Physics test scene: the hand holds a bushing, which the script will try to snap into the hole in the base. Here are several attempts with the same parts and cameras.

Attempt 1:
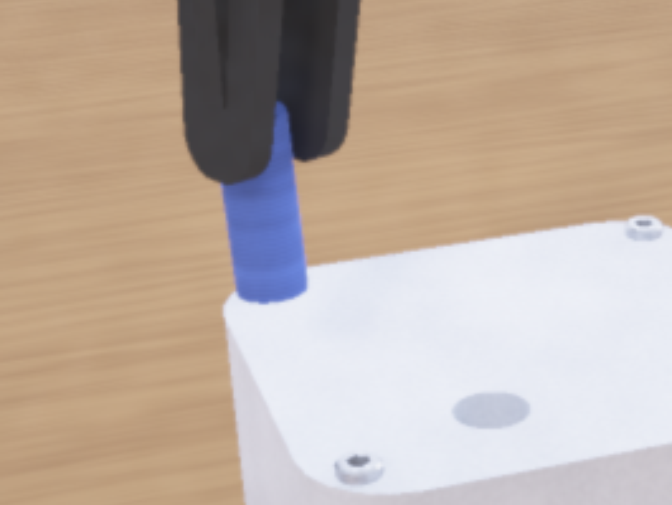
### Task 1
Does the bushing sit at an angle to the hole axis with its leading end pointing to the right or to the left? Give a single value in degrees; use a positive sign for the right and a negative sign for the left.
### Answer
2
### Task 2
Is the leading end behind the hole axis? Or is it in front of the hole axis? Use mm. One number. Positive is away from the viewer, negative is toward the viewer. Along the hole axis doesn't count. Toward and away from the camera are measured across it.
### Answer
6
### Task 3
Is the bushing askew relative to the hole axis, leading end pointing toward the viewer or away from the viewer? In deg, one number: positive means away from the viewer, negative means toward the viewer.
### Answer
-2
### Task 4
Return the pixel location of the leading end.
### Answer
[272, 289]
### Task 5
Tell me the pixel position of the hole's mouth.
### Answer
[491, 410]

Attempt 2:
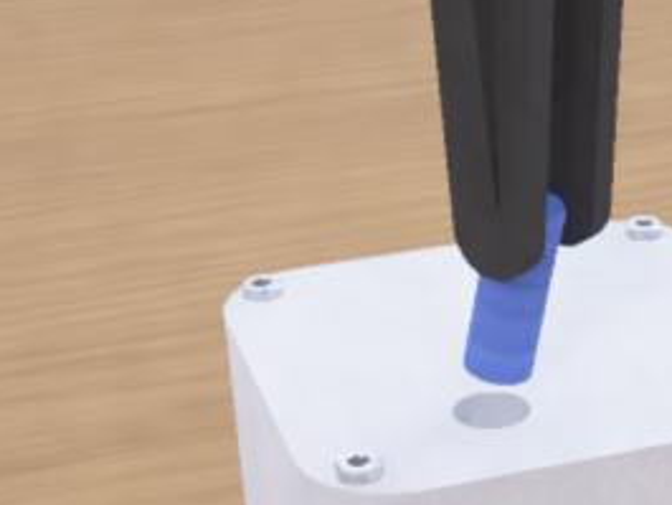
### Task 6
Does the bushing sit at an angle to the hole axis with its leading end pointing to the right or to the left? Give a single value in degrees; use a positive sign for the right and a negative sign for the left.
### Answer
-11
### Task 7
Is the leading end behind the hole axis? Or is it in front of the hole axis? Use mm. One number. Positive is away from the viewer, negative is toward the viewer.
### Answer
1
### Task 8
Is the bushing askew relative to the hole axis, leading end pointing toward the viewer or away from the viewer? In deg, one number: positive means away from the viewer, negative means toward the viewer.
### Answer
3
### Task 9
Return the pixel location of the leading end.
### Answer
[497, 367]
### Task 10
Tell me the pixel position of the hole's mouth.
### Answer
[491, 410]

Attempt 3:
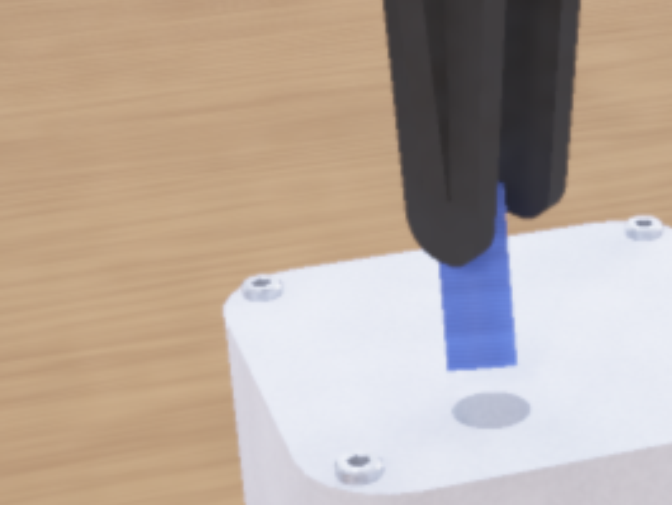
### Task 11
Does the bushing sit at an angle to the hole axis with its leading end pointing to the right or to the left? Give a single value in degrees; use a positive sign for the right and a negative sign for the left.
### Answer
2
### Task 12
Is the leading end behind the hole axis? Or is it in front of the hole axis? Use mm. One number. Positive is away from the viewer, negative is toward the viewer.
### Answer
1
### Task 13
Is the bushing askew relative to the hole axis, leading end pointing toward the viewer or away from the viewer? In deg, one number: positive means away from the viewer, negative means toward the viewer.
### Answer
-25
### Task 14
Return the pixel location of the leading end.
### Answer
[482, 368]
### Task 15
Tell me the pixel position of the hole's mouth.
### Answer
[491, 410]
